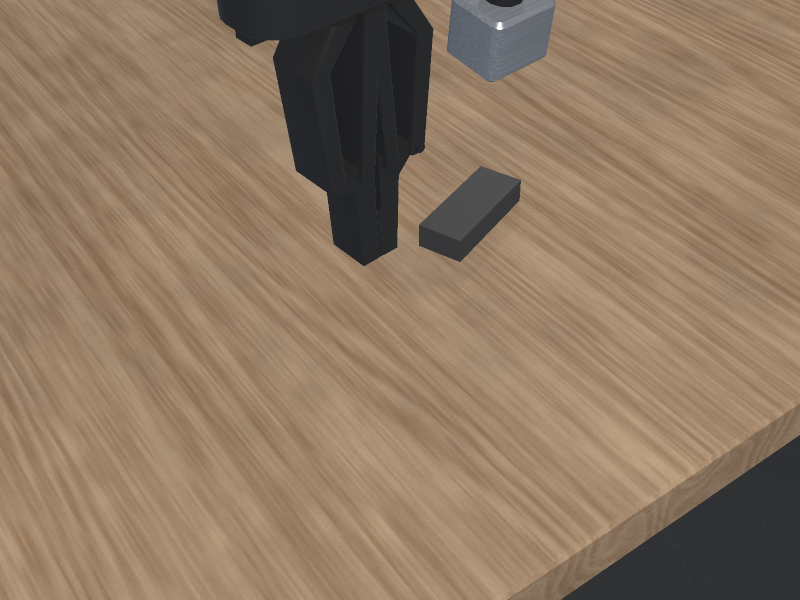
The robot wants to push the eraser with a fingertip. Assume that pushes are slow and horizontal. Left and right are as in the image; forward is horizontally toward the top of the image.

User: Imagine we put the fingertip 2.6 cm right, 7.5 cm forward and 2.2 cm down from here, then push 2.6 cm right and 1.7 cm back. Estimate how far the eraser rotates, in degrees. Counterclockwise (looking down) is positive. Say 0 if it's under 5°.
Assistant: -15
